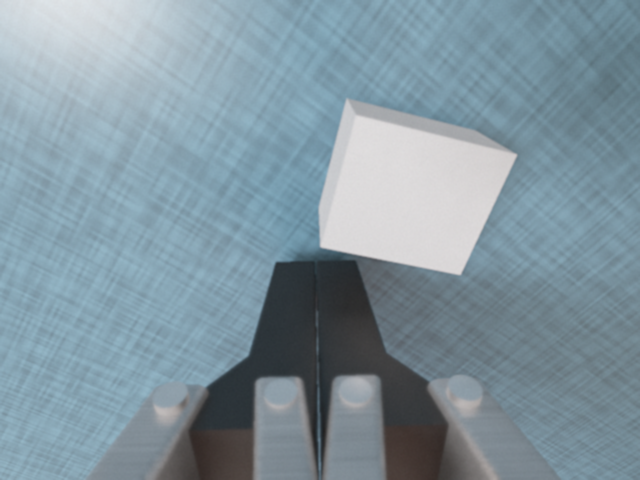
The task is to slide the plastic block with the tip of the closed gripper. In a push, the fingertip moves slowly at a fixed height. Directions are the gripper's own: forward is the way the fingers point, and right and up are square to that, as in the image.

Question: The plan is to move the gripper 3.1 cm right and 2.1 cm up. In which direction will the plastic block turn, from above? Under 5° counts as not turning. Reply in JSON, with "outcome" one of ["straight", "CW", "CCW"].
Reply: {"outcome": "CCW"}
